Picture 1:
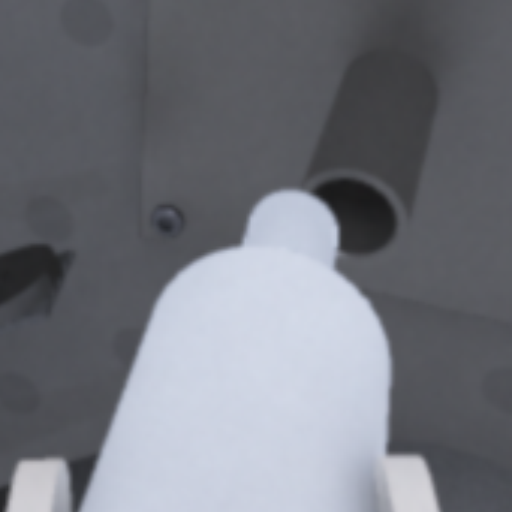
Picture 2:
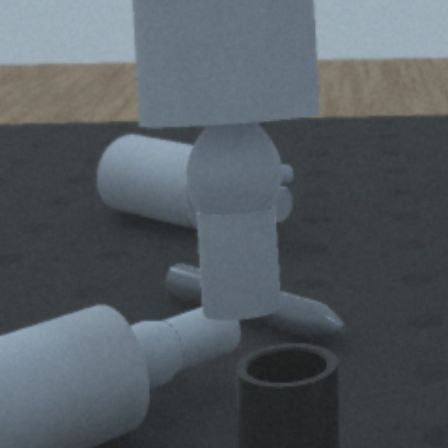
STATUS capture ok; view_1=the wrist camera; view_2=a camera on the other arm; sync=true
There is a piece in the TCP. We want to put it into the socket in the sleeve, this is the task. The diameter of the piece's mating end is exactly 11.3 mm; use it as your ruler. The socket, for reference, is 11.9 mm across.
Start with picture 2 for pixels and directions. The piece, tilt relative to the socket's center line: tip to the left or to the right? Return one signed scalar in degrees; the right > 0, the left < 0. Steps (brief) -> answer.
Tip at [242, 311]
30 mm back along its center line: [230, 107]
If it were straight, that would be at [236, 111]
The difference has a component of 6.3 px to the left
At about 7.02 px/mm, that's 6.3 / 7.02 = 0.9 mm
Its rear end leans asin(0.9 / 30) = 2° that way, so its tip points to the right
Answer: 2

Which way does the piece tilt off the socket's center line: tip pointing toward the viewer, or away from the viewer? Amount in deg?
9° toward

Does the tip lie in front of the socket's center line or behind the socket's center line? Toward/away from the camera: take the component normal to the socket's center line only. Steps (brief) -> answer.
Picture 2: tip at [242, 311], socket at [287, 364]
Picture 1: tip at [293, 230], socket at [350, 218]
Let g be the gap along the axis, d the offset away from picture 2's camera, and s the offset to the right in picture 2
s ≈ -6.5 mm
In picture 2 it looks 7.9 mm out along the axis: 0.91 g + 0.41 d + 0.01 s = 7.9
In picture 1 it looks 3.7 mm out along the axis: 0.58 g - 0.62 d + 0.52 s = 3.7
Solving: g = 9.8 mm, d = -2.3 mm
Answer: in front
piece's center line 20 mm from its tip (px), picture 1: [275, 315]
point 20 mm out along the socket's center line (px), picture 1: [321, 313]
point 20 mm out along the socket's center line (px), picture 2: [284, 236]
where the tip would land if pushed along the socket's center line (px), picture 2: [243, 374]
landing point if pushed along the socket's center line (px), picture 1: [309, 187]
